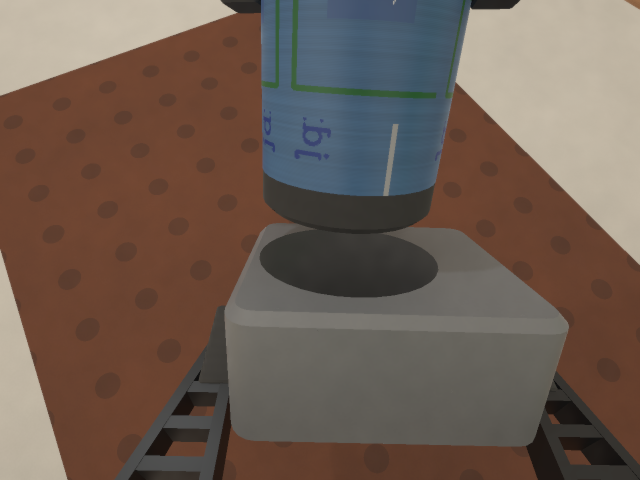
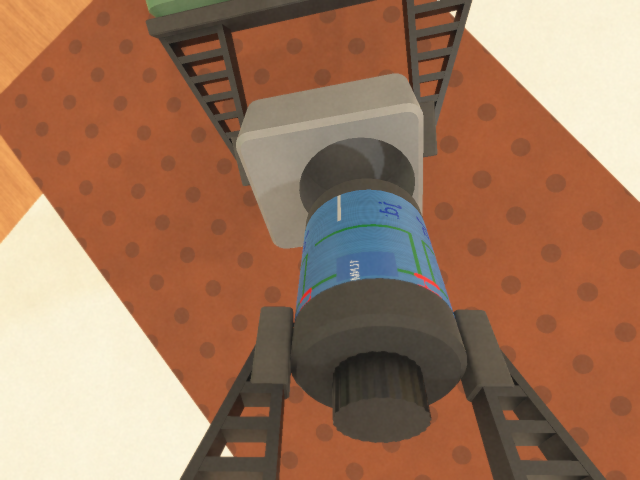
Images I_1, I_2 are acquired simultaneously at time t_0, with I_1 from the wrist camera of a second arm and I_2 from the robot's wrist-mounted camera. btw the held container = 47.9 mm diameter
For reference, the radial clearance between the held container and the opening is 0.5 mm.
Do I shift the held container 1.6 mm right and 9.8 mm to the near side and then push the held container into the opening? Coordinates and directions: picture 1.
Not yet. Swing the held container's back end 5° to the far side, pivoting on its leading end. Then make that move, and push it straight in.
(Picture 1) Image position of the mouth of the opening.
(347, 255)
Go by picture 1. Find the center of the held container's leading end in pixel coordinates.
(345, 203)
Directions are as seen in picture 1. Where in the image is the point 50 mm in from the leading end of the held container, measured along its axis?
(363, 3)
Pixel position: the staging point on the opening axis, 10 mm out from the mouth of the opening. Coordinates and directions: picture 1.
(349, 221)
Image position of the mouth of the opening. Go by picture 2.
(356, 190)
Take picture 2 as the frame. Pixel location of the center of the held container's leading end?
(363, 226)
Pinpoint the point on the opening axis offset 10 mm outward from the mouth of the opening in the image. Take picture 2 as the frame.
(358, 204)
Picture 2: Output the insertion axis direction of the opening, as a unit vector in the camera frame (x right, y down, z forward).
[0.01, -0.69, 0.72]
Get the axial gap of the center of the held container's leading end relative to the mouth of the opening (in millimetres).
12.5 mm
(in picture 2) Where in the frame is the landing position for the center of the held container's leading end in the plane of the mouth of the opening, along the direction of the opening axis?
(360, 207)
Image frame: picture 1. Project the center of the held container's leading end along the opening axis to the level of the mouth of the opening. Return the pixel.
(342, 243)
